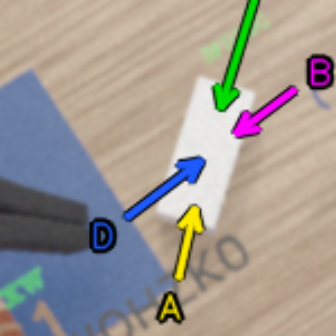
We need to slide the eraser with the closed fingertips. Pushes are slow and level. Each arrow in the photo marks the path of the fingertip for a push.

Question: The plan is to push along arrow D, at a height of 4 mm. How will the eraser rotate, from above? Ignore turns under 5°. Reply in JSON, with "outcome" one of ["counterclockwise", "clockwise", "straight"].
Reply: {"outcome": "counterclockwise"}
